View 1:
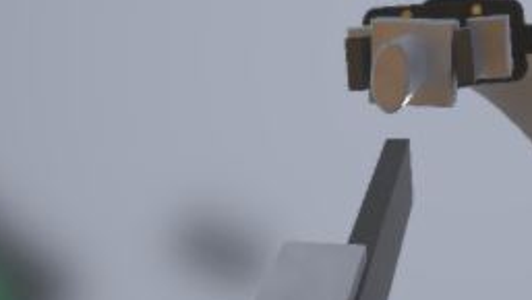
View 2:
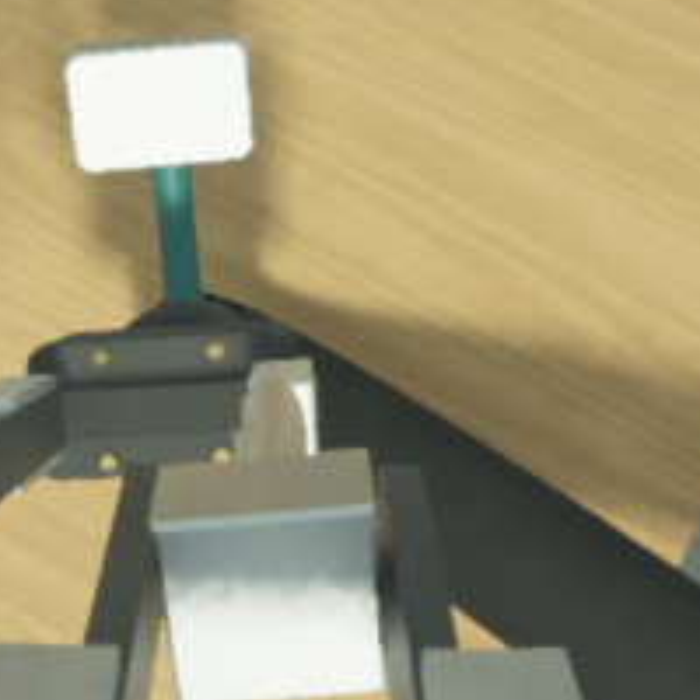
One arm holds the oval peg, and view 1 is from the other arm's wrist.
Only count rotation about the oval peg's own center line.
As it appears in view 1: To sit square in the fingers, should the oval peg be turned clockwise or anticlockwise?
Anticlockwise
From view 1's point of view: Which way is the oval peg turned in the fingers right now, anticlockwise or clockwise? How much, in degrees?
6° clockwise
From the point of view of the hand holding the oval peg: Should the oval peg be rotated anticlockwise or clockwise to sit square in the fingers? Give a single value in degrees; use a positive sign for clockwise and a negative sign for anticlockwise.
6
